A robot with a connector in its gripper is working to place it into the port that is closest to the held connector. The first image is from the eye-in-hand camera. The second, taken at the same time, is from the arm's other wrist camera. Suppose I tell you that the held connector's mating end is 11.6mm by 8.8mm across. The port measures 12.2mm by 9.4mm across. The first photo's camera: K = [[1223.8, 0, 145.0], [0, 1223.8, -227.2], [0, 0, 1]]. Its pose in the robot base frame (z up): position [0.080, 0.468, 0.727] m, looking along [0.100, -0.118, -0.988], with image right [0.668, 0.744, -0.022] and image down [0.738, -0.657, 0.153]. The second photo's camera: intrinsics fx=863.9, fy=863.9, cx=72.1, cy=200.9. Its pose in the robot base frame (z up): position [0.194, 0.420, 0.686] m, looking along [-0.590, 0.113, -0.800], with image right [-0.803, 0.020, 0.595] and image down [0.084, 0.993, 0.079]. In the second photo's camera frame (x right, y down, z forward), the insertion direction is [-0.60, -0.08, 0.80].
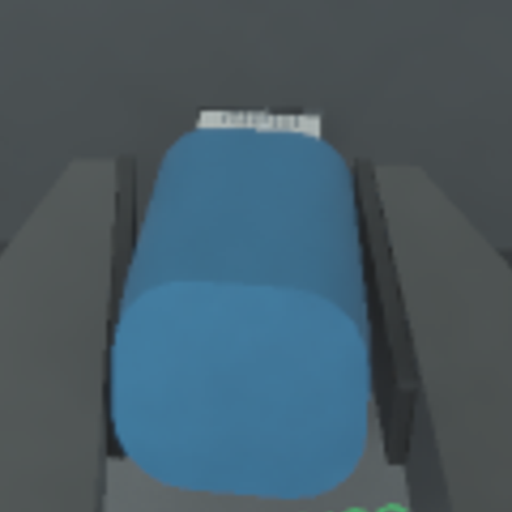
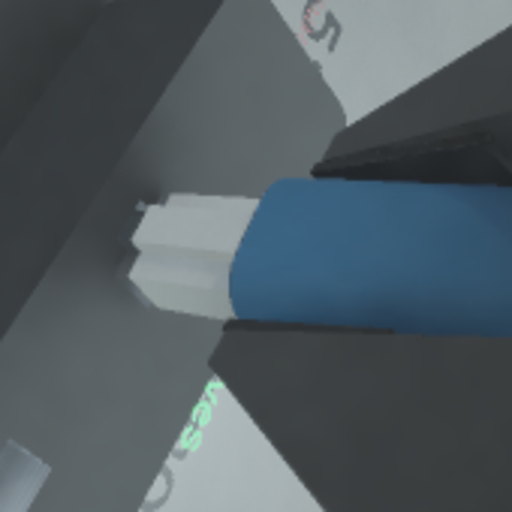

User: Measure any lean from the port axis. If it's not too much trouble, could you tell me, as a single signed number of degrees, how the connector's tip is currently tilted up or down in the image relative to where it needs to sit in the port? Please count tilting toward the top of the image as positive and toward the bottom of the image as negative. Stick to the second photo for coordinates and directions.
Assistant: -3°
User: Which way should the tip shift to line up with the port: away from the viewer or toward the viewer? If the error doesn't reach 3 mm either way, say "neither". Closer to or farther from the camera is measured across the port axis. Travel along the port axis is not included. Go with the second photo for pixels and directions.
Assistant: neither
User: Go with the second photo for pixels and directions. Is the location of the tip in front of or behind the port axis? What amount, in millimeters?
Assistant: 0.0 mm
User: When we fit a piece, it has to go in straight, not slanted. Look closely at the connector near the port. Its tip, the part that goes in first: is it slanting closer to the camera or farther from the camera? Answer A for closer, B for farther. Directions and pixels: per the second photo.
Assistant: A
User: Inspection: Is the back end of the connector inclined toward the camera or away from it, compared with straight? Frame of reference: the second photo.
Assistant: The back end is inclined 8° away from the camera.
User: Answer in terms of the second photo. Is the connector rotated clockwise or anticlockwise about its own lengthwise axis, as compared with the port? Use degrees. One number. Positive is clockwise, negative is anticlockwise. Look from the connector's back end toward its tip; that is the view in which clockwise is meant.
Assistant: 0
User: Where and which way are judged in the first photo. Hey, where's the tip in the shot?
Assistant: (260, 145)
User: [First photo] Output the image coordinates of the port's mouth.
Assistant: (259, 141)
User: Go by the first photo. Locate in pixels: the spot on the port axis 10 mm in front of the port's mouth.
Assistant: (267, 190)
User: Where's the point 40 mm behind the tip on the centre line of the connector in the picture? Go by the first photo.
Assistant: (241, 359)
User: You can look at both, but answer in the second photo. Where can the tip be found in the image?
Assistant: (162, 250)
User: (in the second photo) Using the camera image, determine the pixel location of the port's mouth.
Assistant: (156, 248)
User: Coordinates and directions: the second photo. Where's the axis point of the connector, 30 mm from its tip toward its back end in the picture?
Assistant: (416, 281)
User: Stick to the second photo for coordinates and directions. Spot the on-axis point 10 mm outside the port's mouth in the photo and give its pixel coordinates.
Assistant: (219, 260)
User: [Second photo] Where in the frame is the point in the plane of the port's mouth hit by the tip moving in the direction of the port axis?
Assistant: (156, 249)
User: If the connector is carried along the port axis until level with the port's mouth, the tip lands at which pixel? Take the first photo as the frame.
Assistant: (259, 141)
